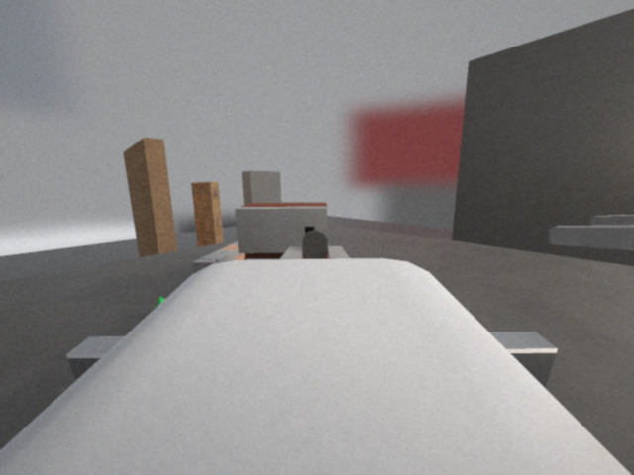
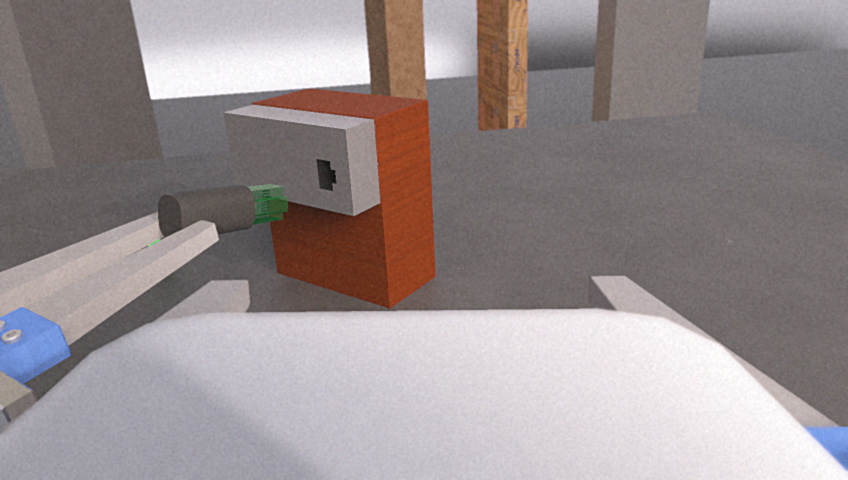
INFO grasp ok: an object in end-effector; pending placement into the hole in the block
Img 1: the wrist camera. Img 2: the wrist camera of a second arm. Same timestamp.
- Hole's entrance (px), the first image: (309, 233)
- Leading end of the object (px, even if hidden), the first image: (316, 243)
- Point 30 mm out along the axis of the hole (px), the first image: (308, 242)
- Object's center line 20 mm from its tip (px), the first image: (315, 244)
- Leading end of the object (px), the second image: (277, 201)
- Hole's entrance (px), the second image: (324, 175)
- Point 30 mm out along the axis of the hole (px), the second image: (267, 198)
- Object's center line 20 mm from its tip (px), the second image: (231, 208)
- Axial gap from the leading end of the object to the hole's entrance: 30 mm
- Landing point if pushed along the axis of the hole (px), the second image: (334, 177)
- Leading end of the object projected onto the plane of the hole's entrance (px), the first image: (316, 234)
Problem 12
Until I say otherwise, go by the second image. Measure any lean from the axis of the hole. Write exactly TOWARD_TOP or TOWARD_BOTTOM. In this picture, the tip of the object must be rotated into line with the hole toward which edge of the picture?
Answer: TOWARD_TOP
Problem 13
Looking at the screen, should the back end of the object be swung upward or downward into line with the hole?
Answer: downward
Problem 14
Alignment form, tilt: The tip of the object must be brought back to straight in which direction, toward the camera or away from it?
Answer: The tip must be brought back 5° toward the camera.
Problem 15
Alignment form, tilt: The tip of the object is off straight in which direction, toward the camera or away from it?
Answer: The tip is off straight by 5° away from the camera.
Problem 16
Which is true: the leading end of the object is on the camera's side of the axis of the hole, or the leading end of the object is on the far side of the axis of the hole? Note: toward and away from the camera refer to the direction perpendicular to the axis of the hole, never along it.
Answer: Camera's side
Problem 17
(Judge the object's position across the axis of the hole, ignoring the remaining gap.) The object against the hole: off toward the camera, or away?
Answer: toward the camera
